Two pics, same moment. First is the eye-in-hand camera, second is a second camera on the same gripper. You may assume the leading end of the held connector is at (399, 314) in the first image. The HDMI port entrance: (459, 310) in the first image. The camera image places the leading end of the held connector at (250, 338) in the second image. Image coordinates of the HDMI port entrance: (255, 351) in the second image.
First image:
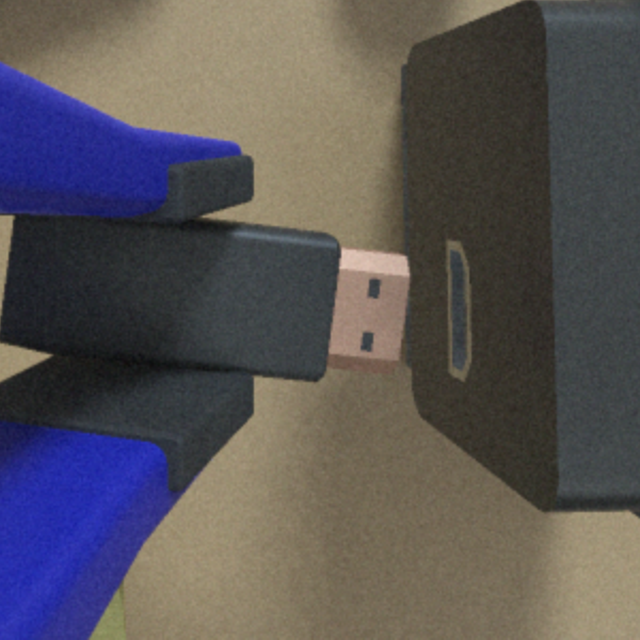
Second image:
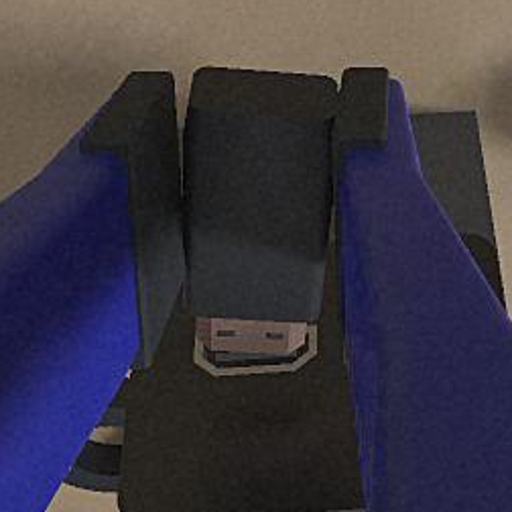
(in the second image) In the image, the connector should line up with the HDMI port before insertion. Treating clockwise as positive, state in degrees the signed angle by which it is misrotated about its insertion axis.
+3°
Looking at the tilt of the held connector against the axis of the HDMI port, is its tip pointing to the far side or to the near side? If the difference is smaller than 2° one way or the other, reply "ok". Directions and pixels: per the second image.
far side
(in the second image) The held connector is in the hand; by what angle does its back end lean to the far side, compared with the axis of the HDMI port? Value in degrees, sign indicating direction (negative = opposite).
-5
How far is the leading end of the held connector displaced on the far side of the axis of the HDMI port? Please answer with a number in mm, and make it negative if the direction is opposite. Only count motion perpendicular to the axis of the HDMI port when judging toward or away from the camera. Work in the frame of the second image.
-4.7
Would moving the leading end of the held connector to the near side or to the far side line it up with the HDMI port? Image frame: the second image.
far side
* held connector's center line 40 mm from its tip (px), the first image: (60, 276)
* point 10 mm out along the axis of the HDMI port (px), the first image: (379, 311)
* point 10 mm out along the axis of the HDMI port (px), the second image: (248, 305)
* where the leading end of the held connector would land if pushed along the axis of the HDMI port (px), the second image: (257, 379)
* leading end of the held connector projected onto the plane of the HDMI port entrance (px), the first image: (474, 314)
